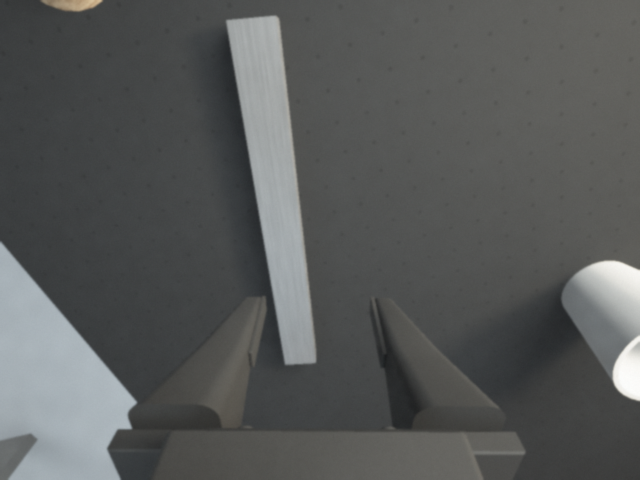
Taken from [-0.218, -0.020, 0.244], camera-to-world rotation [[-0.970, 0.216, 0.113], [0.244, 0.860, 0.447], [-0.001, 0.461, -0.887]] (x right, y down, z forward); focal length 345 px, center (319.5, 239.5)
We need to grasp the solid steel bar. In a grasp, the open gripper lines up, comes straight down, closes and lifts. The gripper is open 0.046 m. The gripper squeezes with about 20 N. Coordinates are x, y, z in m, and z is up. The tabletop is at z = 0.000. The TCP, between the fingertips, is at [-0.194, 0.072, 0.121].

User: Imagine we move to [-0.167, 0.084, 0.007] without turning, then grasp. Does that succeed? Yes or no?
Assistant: Yes

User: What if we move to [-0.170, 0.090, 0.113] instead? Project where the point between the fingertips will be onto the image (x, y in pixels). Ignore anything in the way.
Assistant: [280, 330]

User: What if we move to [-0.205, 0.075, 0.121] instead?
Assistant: [343, 303]
